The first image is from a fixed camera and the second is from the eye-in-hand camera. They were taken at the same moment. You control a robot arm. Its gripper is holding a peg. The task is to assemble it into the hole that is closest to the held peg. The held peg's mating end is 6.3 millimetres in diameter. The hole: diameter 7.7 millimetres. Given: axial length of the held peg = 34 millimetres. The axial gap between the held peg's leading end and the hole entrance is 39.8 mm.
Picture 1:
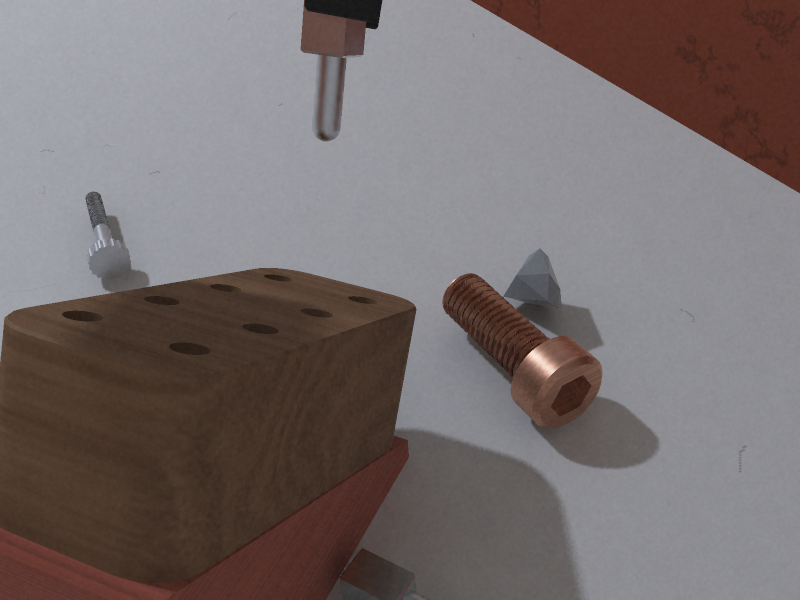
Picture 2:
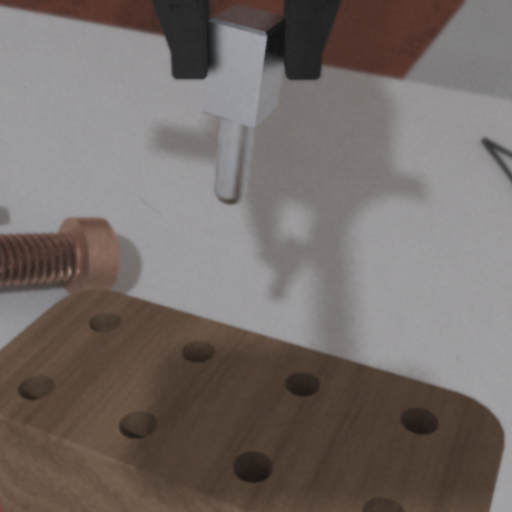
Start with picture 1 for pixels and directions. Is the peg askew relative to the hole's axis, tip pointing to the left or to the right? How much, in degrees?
right, 4°
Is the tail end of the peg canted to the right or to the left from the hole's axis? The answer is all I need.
left
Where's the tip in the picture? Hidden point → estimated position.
(325, 141)
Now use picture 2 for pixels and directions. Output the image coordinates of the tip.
(229, 202)
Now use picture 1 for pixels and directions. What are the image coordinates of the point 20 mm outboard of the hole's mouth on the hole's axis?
(330, 228)
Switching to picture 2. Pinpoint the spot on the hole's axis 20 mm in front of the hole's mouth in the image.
(194, 277)
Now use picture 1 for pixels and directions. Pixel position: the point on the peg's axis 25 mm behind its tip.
(334, 21)
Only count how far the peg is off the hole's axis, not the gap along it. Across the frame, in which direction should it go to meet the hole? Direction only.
right
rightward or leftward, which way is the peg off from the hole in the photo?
leftward
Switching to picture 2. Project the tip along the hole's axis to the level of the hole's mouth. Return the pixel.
(230, 363)
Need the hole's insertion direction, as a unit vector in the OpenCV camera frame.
[0.00, 0.81, 0.58]
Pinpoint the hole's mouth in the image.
(198, 351)
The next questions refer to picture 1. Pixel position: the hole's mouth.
(316, 312)
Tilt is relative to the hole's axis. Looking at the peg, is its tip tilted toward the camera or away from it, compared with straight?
away
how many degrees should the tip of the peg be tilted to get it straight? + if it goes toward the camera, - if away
+6°
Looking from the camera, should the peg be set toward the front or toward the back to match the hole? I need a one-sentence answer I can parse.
It should be set toward the back.
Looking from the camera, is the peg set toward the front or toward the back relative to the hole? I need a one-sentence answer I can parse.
It is set toward the front.
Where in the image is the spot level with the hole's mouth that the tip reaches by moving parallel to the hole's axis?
(297, 317)
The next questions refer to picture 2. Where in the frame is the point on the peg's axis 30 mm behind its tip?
(247, 43)
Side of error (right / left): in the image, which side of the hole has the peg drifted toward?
Right
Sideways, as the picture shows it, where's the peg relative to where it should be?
Too far right
